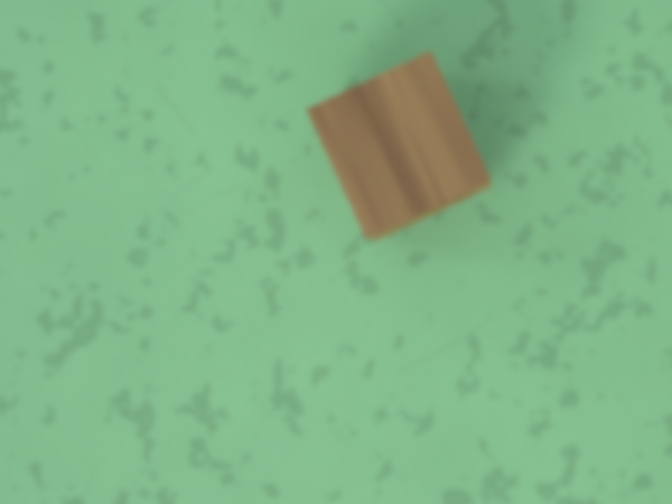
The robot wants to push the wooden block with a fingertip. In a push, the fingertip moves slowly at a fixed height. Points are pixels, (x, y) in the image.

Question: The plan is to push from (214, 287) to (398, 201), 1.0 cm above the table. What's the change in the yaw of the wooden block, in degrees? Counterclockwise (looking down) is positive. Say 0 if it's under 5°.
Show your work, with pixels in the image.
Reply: In the image, it goes mostly right.
The center of mass is at (403, 150).
The push's line passes below the center of mass.
Pushing right, below the center of mass, turns it counterclockwise.
Answer: 29
